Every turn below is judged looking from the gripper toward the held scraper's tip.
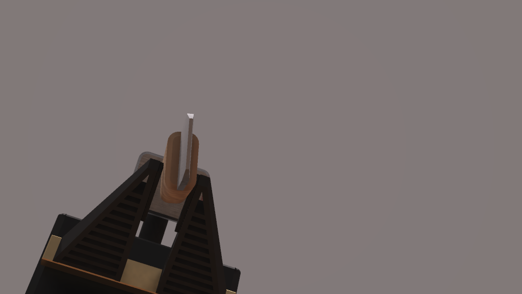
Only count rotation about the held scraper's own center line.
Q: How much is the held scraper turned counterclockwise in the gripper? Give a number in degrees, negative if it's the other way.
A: -14
